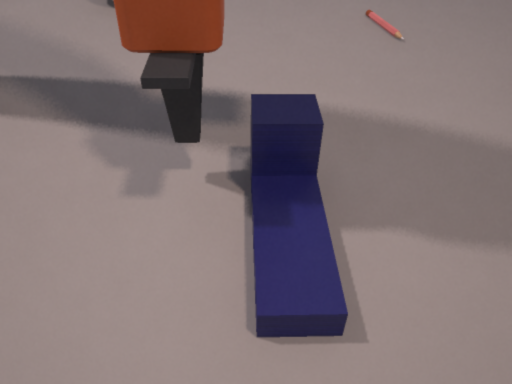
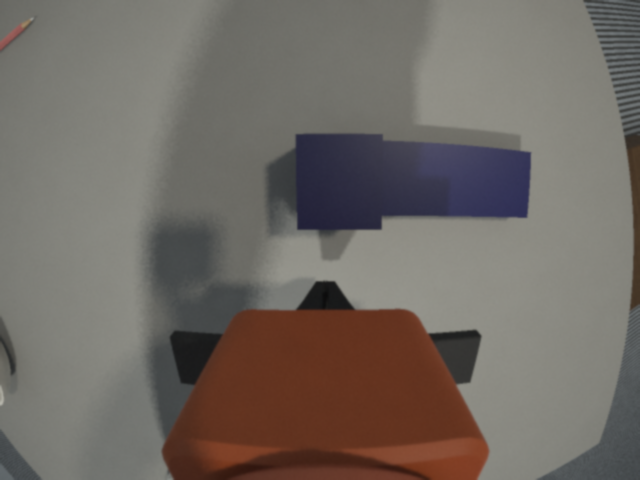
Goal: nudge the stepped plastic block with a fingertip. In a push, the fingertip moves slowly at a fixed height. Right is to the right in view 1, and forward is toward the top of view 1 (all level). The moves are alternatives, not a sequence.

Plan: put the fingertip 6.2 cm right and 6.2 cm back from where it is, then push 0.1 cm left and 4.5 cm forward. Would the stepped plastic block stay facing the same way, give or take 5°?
Yes.

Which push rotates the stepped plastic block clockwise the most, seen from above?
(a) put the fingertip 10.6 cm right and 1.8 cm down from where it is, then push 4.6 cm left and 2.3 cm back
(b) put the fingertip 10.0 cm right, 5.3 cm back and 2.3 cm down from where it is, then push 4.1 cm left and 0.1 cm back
(b)

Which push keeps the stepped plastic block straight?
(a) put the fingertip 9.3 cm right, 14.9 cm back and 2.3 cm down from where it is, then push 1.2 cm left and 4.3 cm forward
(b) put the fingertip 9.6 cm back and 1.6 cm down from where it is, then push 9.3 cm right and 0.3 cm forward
(a)

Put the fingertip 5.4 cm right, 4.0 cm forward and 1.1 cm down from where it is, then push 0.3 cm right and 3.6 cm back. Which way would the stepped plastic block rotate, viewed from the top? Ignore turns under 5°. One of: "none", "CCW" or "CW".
none

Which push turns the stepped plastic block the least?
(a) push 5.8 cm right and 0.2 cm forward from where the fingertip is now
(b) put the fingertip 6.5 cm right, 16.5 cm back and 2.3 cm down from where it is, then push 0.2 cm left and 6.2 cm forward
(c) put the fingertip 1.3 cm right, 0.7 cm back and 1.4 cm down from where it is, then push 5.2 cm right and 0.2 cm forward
(b)

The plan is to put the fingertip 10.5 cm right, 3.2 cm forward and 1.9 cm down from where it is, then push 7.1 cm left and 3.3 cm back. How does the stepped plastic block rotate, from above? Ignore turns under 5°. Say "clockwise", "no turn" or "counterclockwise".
counterclockwise

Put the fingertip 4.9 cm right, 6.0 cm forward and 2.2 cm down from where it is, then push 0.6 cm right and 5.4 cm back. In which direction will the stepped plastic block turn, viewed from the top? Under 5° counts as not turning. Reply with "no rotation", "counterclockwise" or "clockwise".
no rotation

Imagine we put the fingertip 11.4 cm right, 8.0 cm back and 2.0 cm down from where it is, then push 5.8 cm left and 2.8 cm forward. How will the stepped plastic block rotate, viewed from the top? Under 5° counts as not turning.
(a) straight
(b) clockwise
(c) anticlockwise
b

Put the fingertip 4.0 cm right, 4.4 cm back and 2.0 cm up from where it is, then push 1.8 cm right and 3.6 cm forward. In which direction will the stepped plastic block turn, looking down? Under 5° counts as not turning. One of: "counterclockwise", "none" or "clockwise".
clockwise
